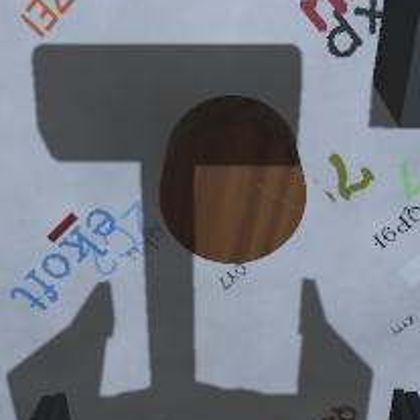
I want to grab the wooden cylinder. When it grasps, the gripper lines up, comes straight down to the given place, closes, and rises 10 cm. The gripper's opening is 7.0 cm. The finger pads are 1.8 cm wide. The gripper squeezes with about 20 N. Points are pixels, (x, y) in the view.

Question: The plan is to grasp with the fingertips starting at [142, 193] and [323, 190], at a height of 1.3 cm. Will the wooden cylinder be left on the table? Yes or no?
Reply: No
